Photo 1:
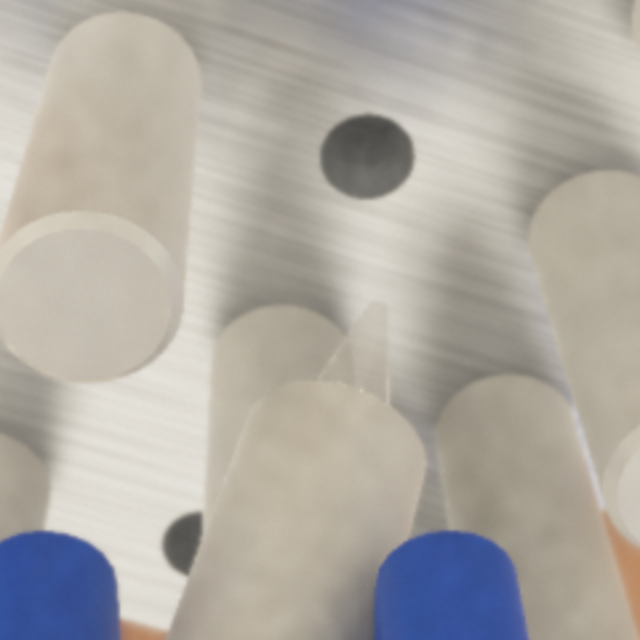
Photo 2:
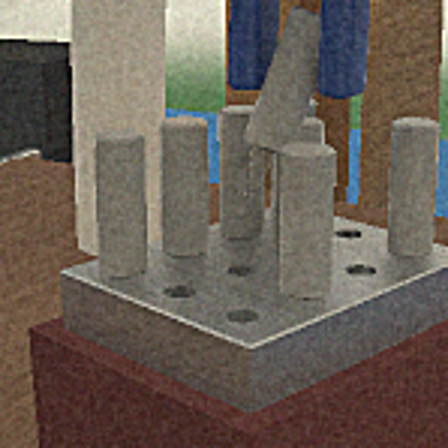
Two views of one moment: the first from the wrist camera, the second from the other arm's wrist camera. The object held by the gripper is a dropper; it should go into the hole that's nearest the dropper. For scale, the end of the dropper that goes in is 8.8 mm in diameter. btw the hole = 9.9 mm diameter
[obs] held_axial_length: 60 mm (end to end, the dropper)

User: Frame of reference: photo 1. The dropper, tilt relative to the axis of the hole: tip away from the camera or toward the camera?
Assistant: Toward
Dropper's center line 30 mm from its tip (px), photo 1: (296, 571)
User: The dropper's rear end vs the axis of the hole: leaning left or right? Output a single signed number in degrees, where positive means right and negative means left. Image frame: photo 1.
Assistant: -17
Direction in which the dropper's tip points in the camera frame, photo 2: [-0.35, 0.91, 0.22]
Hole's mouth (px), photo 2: (242, 270)
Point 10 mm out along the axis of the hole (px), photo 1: (373, 202)
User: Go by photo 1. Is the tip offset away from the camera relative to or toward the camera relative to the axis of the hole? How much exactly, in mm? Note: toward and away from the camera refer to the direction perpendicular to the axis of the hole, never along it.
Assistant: Away, 3.9 mm
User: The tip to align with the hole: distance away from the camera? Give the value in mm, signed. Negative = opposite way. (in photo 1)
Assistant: -3.9
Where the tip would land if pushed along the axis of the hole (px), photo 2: (248, 266)
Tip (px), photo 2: (248, 196)
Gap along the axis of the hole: 23.2 mm
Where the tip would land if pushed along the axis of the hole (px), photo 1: (364, 191)
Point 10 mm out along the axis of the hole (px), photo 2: (242, 240)
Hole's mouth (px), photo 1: (367, 157)
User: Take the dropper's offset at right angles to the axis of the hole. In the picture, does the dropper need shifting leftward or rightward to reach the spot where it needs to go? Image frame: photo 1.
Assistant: It needs shifting rightward.
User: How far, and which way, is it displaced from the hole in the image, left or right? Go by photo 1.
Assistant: 0.7 mm left
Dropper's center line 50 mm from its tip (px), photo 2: (305, 44)
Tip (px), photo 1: (378, 307)
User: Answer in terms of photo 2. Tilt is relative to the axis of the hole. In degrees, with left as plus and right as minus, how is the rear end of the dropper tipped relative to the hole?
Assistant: -20°
